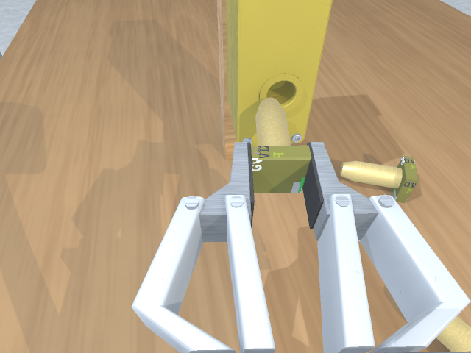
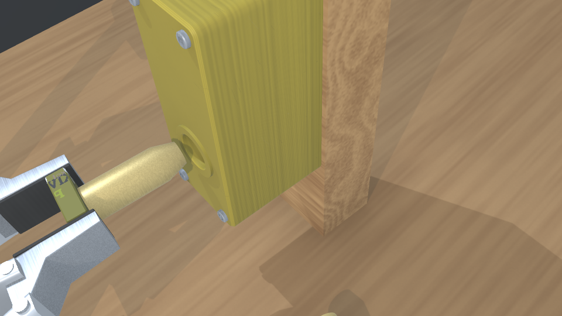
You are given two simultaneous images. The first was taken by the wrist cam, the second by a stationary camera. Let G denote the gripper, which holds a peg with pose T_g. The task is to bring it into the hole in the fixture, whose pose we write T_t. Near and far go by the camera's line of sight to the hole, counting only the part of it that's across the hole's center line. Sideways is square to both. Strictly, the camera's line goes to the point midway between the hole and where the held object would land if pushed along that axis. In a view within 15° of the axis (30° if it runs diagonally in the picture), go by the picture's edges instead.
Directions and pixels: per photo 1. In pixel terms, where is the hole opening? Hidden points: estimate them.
(281, 94)

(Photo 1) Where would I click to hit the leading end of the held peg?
(269, 105)

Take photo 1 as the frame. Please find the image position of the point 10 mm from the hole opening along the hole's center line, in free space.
(286, 106)

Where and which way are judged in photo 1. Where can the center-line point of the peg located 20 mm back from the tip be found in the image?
(272, 133)

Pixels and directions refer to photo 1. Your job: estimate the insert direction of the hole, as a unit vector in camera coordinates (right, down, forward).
[-0.13, -0.71, 0.69]

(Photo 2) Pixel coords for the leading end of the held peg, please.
(180, 152)

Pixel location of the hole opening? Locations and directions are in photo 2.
(193, 152)

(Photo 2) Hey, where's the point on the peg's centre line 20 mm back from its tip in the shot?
(133, 179)

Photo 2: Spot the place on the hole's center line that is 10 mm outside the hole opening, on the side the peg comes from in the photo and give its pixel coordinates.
(170, 166)

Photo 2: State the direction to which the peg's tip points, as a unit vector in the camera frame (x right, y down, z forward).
[0.83, -0.50, 0.25]

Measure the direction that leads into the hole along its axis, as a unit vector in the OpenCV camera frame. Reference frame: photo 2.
[0.77, -0.51, 0.39]

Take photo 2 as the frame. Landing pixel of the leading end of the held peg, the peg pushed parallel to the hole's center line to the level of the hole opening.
(185, 149)

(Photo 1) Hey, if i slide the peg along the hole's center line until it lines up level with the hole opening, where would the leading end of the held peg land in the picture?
(268, 102)

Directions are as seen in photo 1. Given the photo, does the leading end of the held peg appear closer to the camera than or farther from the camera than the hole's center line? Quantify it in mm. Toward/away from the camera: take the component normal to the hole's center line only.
1.1 mm farther

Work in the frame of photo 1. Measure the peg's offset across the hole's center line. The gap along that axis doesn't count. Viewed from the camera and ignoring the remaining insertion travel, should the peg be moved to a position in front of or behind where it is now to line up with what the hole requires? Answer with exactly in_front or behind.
in_front

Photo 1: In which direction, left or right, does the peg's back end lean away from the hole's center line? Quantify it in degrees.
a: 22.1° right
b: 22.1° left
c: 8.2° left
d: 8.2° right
c

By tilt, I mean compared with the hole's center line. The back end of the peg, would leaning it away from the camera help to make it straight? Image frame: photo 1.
No

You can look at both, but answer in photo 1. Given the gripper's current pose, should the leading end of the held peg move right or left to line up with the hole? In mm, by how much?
7.5 mm right

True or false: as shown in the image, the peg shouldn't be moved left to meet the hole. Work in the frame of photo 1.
True
